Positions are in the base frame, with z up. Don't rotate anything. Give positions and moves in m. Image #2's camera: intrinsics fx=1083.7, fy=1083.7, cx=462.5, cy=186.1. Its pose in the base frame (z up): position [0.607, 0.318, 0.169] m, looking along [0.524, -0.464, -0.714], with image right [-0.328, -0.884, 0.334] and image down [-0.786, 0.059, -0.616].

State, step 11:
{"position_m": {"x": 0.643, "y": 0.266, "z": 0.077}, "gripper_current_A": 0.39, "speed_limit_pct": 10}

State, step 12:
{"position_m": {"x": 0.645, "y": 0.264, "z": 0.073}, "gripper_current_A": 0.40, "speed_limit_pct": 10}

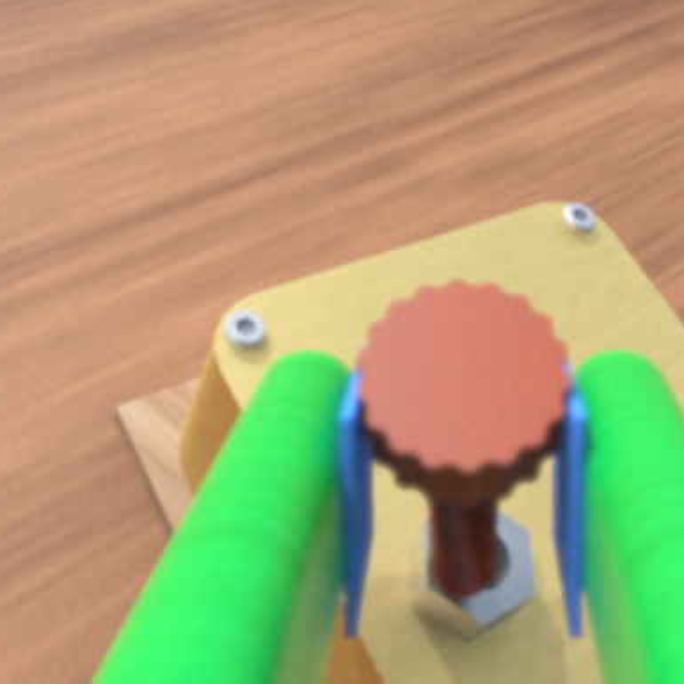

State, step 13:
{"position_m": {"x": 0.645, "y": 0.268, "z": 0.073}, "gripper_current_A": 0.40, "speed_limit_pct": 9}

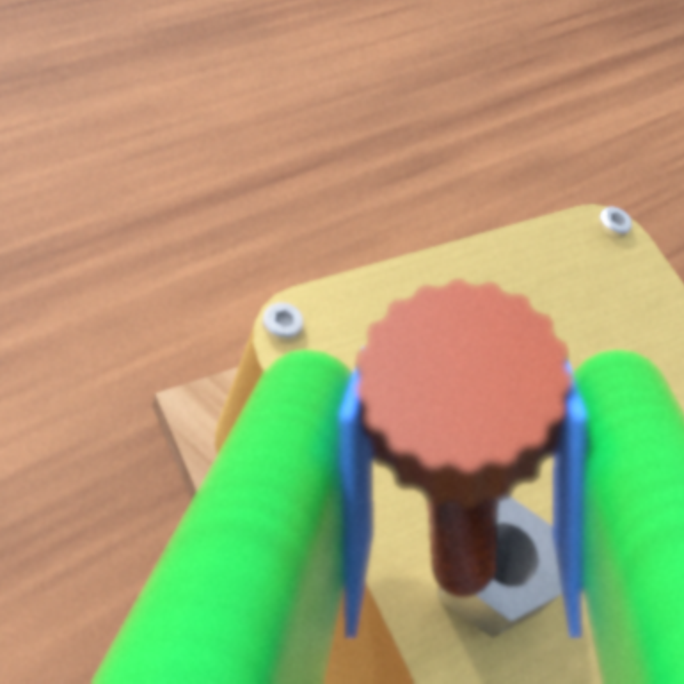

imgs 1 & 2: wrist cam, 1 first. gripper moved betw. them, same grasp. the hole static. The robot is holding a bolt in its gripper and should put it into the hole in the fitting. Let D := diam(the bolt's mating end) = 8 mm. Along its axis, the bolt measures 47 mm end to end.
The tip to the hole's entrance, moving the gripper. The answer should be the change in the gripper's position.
{"x": 0.001, "y": -0.008, "z": -0.003}
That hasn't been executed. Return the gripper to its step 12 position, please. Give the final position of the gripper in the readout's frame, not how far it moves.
{"x": 0.645, "y": 0.264, "z": 0.073}
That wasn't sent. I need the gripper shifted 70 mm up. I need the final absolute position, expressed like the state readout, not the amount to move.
{"x": 0.645, "y": 0.268, "z": 0.143}
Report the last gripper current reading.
0.40 A
